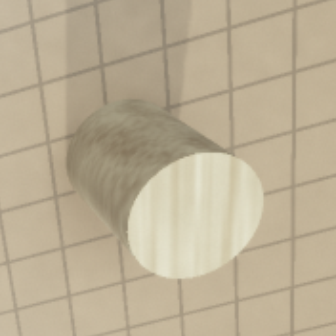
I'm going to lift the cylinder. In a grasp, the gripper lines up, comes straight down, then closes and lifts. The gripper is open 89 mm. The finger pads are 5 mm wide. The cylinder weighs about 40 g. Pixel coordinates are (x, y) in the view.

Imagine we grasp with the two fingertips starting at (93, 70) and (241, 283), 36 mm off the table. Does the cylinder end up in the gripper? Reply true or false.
true
